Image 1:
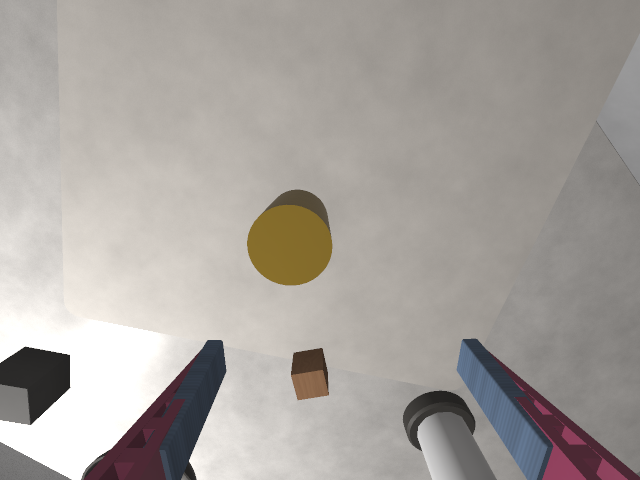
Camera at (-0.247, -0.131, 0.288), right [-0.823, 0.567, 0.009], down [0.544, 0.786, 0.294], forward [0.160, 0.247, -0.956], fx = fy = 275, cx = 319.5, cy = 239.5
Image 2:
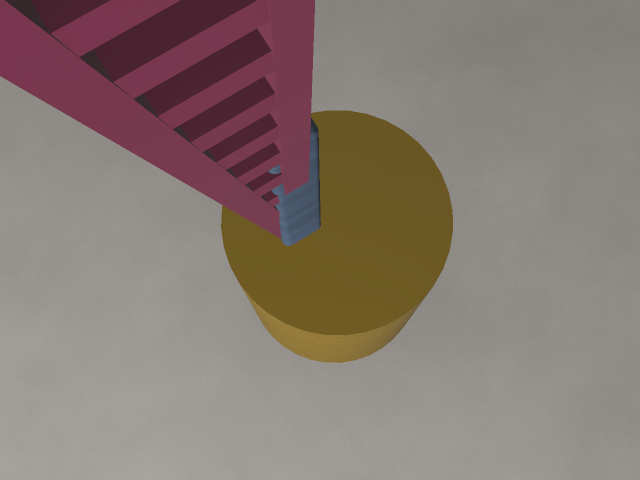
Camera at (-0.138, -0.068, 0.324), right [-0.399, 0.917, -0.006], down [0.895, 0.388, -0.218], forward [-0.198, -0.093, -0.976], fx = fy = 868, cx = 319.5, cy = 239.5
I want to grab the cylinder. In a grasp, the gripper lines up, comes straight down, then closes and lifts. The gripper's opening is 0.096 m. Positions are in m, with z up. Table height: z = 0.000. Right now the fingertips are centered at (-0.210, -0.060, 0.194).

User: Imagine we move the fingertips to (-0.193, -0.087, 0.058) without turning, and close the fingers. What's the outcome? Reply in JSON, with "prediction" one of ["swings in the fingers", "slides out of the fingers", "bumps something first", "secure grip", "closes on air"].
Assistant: {"prediction": "secure grip"}

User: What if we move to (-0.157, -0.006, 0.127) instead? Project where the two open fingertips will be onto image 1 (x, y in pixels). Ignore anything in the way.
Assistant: (247, 377) and (380, 376)

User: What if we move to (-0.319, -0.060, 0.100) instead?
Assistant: (393, 181) and (535, 181)
